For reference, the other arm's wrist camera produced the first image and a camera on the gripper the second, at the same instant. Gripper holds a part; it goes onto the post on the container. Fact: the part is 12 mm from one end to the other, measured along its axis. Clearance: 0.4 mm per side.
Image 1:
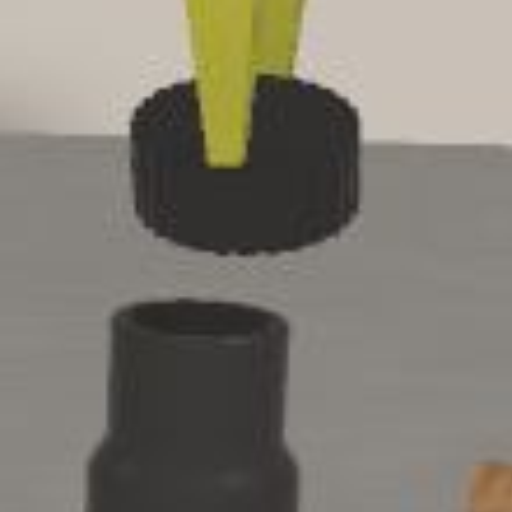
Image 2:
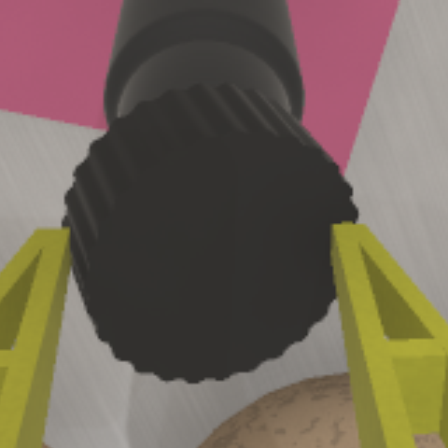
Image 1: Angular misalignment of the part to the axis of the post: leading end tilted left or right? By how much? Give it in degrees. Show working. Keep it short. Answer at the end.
Leading end at (246, 201)
10 mm back along its center line: (245, 134)
If it were straight, that would be at (250, 127)
The difference has a component of 4.1 px left
At about 7.43 px/mm, that's 4.1 / 7.43 = 0.6 mm
Its tail end leans asin(0.6 / 10) = 3° that way, so its leading end points right
Answer: Right, 3°
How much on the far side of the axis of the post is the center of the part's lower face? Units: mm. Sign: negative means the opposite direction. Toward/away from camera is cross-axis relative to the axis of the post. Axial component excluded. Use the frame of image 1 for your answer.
0.0
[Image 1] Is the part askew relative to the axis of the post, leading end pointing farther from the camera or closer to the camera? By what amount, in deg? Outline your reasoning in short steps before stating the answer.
If it were straight, the part would be seen about 80° from end-on
It's seen about 62° from end-on
Its tail end leans 80 - 62 = 18° closer to the camera, so its leading end points farther from the camera
Answer: Farther, 18°
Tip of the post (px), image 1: (200, 318)
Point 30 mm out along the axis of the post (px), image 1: (209, 101)
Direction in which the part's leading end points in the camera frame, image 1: [-0.01, 0.82, 0.57]
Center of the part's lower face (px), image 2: (195, 205)
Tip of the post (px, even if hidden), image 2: (204, 174)
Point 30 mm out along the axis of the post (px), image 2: (203, 315)
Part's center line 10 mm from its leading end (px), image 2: (222, 251)
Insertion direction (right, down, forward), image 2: [-0.07, -0.35, 0.94]
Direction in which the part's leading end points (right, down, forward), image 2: [-0.37, -0.33, 0.87]
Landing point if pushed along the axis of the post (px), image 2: (196, 137)
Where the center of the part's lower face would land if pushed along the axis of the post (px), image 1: (240, 320)
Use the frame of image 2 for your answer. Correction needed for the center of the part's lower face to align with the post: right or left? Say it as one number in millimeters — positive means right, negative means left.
1.1
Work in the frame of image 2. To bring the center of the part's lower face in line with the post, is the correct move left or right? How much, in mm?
Right, 1.1 mm
